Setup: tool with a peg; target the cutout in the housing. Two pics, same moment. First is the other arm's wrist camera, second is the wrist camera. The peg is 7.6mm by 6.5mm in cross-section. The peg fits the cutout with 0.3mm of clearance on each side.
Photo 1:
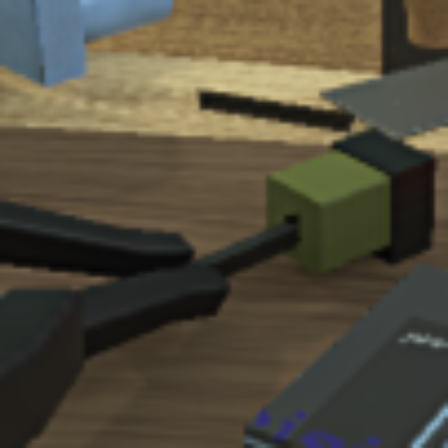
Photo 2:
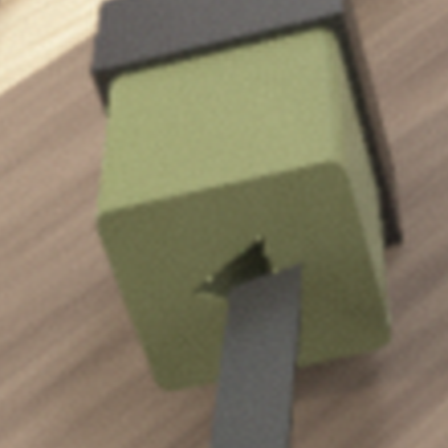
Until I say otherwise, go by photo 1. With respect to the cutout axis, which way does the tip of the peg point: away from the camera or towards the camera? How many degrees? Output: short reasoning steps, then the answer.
Tip at (294, 231)
20 mm back along its center line: (228, 260)
If it were straight, that would be at (232, 256)
The difference has a component of 6.0 px away from the camera
At about 2.0 px/mm, that's 6.0 / 2.0 = 3.0 mm
Its rear end leans asin(3.0 / 20) = 9° that way, so its tip points towards the camera
Answer: 9 deg towards

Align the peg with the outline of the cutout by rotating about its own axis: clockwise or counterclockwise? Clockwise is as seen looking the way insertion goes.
counterclockwise

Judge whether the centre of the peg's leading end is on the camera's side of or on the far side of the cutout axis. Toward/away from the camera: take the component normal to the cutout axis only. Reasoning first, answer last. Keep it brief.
Photo 1: tip at (294, 231), cutout at (293, 224)
Photo 2: tip at (277, 288), cutout at (247, 282)
Let g be the gap along the axis, d the offset away from photo 1's camera, and s the offset downward in photo 1
s ≈ 1.7 mm
In photo 1 it looks 0.4 mm out along the axis: 0.84 g + 0.54 d = 0.4
In photo 2 it looks 2.8 mm across the axis (right is positive): -0.64 d + 0.77 s = 2.8
Solving: g = 2.0 mm, d = -2.3 mm
Answer: camera's side

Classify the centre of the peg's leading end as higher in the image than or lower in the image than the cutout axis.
lower
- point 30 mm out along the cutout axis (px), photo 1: (199, 262)
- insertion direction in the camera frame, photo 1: [0.73, -0.29, 0.62]
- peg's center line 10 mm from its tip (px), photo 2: (270, 368)
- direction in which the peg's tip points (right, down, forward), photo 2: [0.08, -0.70, 0.71]
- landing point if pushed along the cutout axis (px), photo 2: (277, 275)
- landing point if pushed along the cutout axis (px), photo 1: (300, 228)

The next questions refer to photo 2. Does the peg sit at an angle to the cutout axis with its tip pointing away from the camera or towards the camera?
towards

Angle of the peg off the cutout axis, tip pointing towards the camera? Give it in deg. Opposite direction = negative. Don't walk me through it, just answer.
+7

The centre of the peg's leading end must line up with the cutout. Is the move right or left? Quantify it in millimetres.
2.8 mm left

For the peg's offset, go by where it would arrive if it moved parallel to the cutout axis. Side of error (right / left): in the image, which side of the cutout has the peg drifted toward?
Right
